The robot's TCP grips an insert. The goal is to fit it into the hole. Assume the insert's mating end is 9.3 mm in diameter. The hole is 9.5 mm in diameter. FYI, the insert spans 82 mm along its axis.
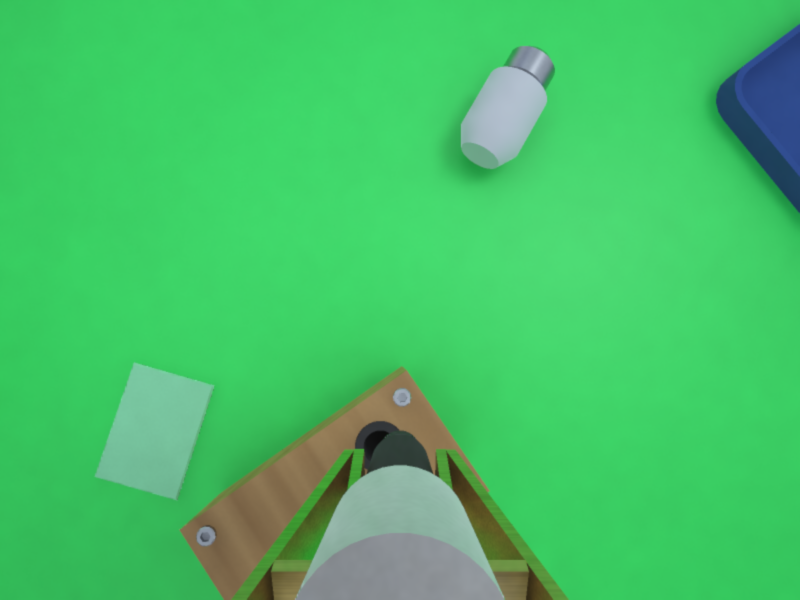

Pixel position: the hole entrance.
(380, 447)
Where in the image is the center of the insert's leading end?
(400, 449)
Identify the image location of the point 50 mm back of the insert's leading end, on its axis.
(400, 513)
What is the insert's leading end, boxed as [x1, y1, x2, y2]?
[384, 433, 415, 466]
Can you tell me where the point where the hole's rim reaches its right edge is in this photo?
(396, 447)
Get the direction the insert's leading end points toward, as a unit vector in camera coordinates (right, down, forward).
[0.00, 0.14, 0.99]
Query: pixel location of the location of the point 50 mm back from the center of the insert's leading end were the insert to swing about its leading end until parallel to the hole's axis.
(414, 528)
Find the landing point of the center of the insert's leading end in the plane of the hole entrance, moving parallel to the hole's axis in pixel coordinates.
(396, 431)
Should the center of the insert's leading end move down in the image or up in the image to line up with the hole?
down
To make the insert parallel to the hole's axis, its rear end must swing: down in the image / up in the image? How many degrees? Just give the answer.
down, 2°
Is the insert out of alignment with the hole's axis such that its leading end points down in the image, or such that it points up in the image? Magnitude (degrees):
down, 2°
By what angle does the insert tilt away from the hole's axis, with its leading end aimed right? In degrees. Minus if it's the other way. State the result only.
2
